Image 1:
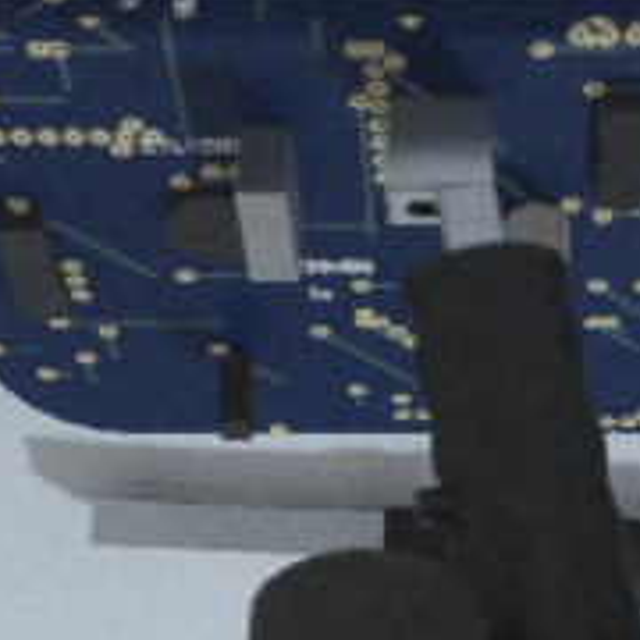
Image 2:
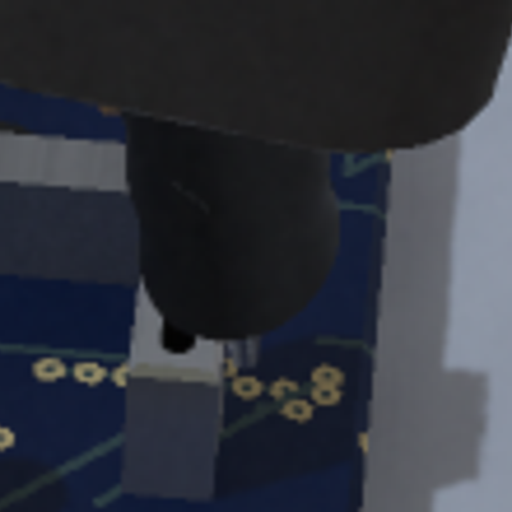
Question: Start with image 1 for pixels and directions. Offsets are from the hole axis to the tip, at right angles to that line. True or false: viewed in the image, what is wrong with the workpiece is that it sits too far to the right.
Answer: True
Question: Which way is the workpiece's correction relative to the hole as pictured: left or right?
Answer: Left
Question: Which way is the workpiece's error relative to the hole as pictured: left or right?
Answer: Right
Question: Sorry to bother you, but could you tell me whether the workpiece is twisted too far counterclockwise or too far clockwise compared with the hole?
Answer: Clockwise
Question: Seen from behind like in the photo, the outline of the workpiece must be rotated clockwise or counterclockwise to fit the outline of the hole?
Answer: counterclockwise
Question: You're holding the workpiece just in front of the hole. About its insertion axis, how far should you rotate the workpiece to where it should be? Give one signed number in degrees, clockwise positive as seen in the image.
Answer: -6.5°
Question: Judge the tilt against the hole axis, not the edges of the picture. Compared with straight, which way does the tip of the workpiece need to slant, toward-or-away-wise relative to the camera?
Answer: Away from the camera
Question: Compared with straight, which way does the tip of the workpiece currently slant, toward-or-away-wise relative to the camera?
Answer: Toward the camera
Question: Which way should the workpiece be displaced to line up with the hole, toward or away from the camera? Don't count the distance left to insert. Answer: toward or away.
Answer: away
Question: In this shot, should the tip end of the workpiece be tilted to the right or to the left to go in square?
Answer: It should be tilted to the right.
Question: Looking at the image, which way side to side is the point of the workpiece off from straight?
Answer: Left
